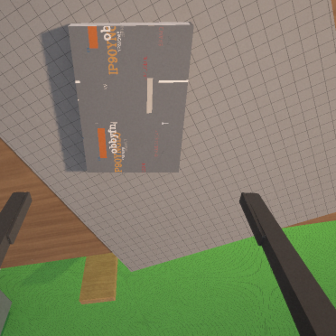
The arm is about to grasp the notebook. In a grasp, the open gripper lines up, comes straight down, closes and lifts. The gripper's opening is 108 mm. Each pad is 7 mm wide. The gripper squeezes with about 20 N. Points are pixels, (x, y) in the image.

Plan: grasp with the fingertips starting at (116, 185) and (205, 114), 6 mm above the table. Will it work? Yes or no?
No
